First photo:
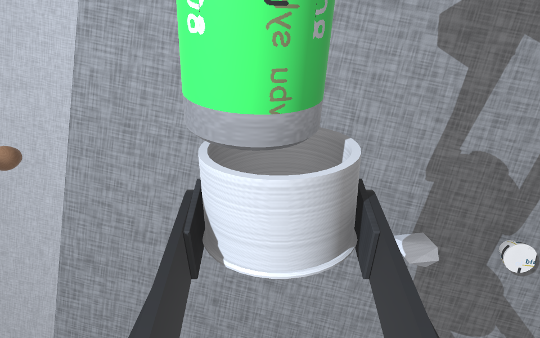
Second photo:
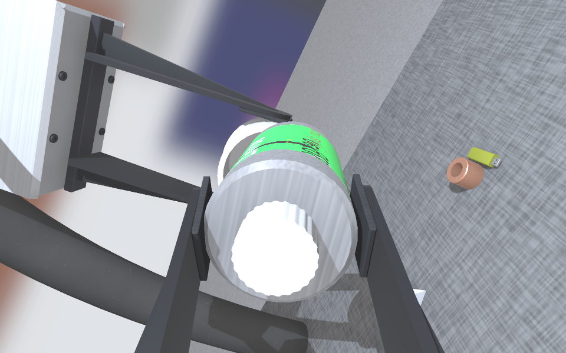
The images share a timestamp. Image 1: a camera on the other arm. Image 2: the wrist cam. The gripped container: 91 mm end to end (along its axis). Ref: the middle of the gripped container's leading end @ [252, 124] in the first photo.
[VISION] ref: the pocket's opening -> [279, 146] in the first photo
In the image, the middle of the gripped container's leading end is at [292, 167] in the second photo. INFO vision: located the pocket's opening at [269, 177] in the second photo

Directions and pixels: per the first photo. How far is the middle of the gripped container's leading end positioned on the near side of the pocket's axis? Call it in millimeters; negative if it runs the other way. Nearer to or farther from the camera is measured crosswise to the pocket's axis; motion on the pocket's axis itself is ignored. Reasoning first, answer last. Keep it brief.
The first photo: leading end at [252, 124], pocket at [279, 146]
The second photo: leading end at [292, 167], pocket at [269, 177]
Let g be the gap along the axis, d the offset away from the first photo's camera, and s the offset to the right in the first photo
s ≈ -8.7 mm
In the first photo it looks 7.5 mm out along the axis: 0.94 g + 0.34 d + 0.01 s = 7.5
In the second photo it looks 10.8 mm across the axis (right is positive): 0.97 d - 0.25 s = 10.8
Solving: g = 4.9 mm, d = 8.9 mm
So: -8.9
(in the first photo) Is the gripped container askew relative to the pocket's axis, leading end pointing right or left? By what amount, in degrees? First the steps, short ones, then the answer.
Leading end at [252, 124]
30 mm back along its center line: [255, 31]
If it were straight, that would be at [249, 30]
The difference has a component of 5.9 px right
At about 3.26 px/mm, that's 5.9 / 3.26 = 1.8 mm
Its tail end leans asin(1.8 / 30) = 3° that way, so its leading end points left
So: Left, 3 deg
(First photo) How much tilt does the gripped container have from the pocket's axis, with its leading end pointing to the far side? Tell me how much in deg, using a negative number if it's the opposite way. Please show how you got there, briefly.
If it were straight, the gripped container would be seen about 74° from end-on
It's seen about 68° from end-on
Its tail end leans 74 - 68 = 6° to the near side, so its leading end points to the far side
So: +6
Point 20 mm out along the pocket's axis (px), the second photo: [269, 188]
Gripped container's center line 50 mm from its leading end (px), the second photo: [285, 203]
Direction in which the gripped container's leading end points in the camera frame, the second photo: [0.07, -0.28, 0.96]
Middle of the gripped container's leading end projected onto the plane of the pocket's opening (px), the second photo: [291, 165]
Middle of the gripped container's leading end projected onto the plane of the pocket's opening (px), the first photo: [253, 138]
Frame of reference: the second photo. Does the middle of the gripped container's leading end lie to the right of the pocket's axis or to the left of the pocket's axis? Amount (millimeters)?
Right, 10.8 mm
